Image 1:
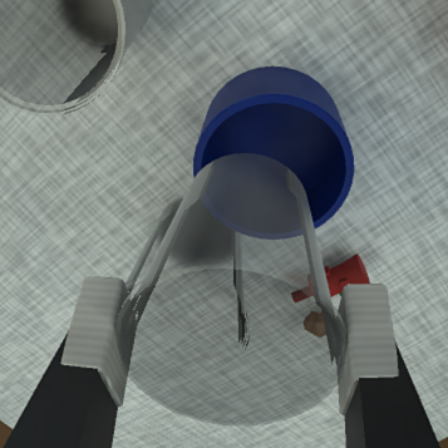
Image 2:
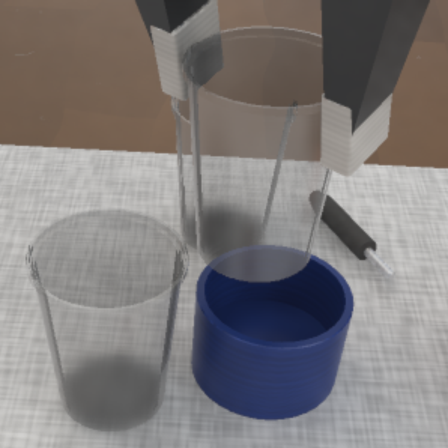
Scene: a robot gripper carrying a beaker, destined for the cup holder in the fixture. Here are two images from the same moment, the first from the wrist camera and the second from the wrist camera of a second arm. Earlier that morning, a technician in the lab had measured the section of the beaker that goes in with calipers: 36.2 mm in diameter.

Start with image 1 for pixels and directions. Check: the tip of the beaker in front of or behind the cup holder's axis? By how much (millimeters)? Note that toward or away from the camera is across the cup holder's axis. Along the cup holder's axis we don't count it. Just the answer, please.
4 mm behind
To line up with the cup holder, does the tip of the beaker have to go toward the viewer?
yes
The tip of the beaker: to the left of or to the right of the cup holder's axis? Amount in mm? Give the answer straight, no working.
8 mm left
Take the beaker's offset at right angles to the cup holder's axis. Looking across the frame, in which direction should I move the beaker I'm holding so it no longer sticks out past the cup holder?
To the right.
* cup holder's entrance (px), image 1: (273, 172)
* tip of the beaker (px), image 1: (246, 209)
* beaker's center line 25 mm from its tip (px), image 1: (241, 258)
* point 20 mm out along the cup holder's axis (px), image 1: (274, 203)
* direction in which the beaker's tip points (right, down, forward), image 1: [0.06, -0.47, 0.88]
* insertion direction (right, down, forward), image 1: [0.04, -0.46, 0.89]
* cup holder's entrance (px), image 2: (274, 292)
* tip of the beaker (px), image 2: (254, 245)
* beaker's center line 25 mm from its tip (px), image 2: (261, 177)
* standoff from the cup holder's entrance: 17 mm
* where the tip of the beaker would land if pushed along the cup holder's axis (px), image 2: (248, 287)
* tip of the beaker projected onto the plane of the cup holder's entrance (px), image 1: (248, 182)
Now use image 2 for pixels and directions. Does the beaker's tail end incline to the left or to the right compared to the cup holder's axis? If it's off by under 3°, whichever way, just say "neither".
neither
